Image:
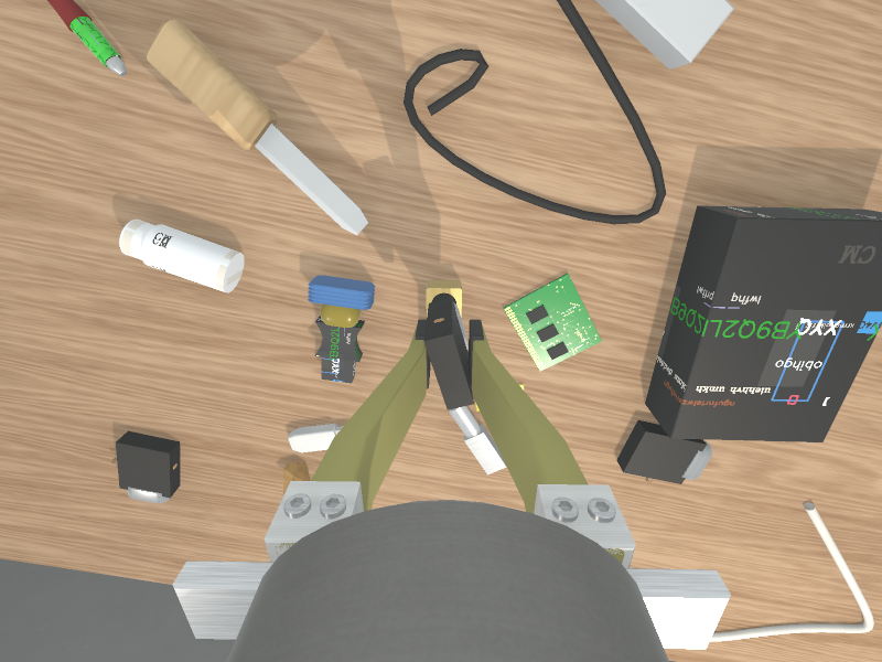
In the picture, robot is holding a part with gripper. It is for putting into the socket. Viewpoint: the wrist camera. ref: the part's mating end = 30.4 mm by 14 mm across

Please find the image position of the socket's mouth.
(444, 318)

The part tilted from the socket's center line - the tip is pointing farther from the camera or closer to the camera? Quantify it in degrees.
0°

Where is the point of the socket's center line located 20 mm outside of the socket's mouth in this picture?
(443, 333)

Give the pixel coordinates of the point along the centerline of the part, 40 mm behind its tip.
(449, 362)

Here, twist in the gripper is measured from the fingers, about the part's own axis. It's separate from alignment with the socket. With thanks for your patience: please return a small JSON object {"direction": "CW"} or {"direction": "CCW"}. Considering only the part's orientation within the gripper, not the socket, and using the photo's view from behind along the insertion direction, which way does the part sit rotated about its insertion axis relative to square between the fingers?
{"direction": "CCW"}

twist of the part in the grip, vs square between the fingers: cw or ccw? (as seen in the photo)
ccw

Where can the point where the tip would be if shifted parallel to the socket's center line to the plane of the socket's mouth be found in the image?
(450, 314)

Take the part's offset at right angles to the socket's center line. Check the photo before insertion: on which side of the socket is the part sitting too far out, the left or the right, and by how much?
The right, 3.3 mm

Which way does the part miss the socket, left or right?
right

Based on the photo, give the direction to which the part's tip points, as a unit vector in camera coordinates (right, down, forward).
[0.02, -0.43, 0.90]

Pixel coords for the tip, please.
(449, 325)

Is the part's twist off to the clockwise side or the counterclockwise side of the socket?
counterclockwise

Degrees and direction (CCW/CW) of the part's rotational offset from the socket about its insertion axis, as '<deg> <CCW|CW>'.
16 CCW

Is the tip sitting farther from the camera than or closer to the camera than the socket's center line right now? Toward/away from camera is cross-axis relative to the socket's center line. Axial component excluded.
Closer

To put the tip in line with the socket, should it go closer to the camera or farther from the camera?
Farther

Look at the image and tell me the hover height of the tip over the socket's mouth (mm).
14.8 mm

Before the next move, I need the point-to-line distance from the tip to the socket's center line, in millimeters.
4.2 mm
